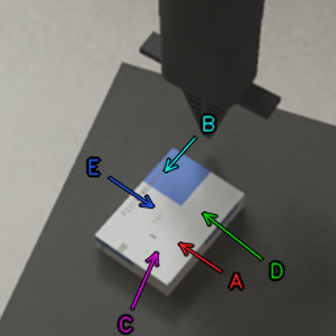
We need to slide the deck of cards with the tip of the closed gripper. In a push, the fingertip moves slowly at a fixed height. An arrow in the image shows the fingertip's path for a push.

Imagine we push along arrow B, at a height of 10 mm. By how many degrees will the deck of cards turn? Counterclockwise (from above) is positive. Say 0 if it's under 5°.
10
